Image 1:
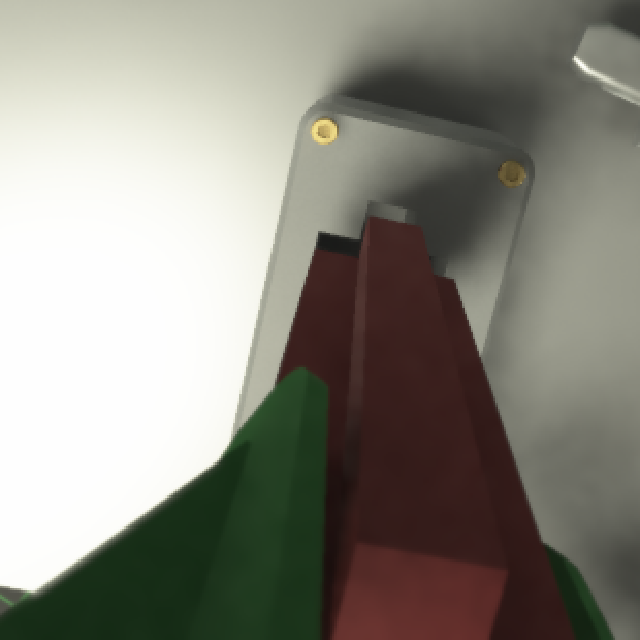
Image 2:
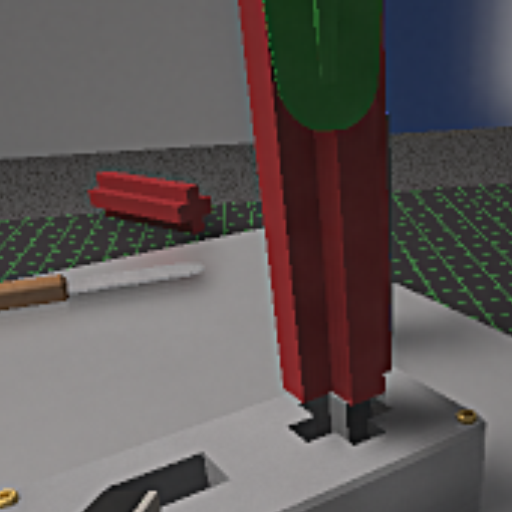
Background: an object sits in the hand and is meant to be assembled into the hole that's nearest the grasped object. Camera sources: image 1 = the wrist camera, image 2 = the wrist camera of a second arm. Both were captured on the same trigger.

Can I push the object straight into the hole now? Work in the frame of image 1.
Yes. It's lined up and straight, so slide it straight in.
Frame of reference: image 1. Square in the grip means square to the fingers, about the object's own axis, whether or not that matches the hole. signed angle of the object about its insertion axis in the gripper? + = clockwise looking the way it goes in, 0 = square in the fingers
-26°
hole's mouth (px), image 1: (378, 269)
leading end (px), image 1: (378, 288)
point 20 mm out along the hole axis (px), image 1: (379, 304)
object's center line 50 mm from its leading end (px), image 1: (380, 430)
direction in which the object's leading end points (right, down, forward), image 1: [-0.04, -0.16, 0.99]
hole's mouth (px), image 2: (340, 417)
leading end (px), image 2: (338, 379)
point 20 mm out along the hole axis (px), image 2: (336, 350)
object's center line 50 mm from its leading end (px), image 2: (324, 181)
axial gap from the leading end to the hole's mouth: 11.7 mm
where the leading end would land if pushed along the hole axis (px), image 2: (340, 417)
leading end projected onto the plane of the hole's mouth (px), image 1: (378, 269)
